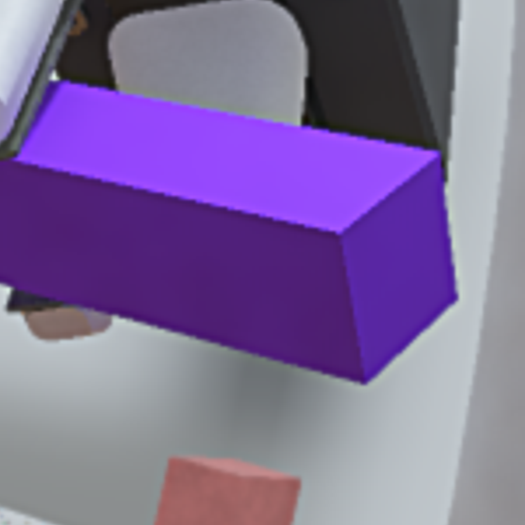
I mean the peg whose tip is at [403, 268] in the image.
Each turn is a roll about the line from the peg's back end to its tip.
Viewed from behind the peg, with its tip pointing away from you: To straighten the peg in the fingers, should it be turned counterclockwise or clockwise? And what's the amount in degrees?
clockwise, 12 deg
